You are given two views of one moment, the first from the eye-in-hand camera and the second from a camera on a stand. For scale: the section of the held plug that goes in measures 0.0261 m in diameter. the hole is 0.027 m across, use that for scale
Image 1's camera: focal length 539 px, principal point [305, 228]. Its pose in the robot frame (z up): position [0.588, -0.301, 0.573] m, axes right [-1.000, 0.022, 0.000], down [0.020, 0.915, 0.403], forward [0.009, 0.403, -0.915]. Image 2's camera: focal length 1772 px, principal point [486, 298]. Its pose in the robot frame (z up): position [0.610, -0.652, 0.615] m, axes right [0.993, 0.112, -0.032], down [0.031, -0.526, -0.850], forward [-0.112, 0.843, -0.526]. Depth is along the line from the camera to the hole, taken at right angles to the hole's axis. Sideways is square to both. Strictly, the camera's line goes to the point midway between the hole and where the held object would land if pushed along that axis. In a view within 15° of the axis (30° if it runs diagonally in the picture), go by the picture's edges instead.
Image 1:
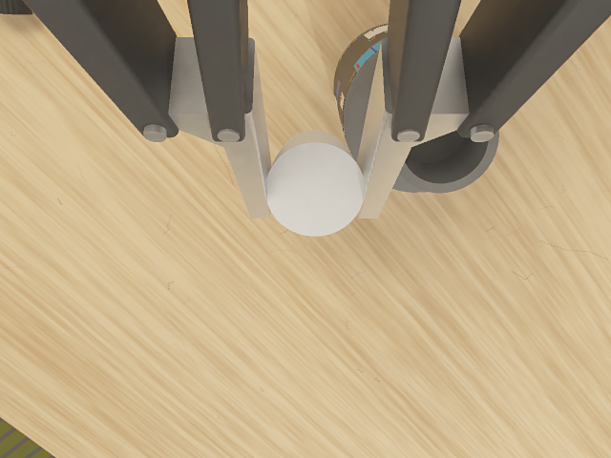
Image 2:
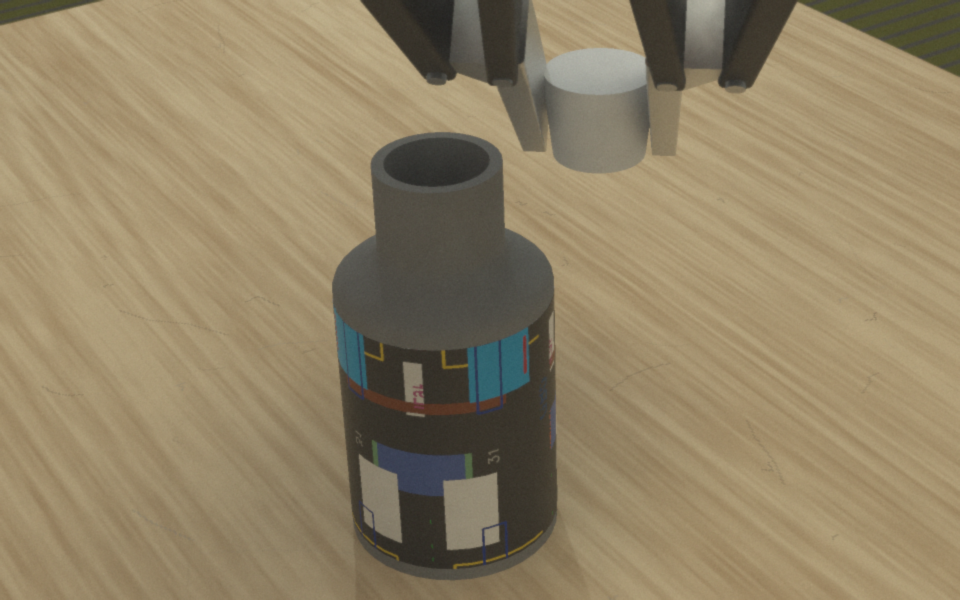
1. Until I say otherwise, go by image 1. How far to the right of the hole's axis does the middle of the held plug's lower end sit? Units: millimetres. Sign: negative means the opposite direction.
-39.9
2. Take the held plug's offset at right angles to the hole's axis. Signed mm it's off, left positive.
39.9 mm
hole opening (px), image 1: [444, 142]
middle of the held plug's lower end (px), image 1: [313, 167]
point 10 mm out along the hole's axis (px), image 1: [452, 151]
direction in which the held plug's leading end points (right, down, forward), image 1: [0.00, -0.40, 0.92]
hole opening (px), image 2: [436, 161]
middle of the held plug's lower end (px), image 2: [599, 151]
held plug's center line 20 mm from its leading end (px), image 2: [599, 79]
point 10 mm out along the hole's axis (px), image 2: [434, 125]
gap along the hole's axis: 0.2 mm
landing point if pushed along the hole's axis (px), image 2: [599, 152]
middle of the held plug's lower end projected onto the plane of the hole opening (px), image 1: [313, 167]
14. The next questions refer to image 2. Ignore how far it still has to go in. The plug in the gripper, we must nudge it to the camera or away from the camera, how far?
To the camera, 2.6 mm.
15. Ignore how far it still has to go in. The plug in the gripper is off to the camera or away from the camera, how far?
Away from the camera, 2.6 mm.
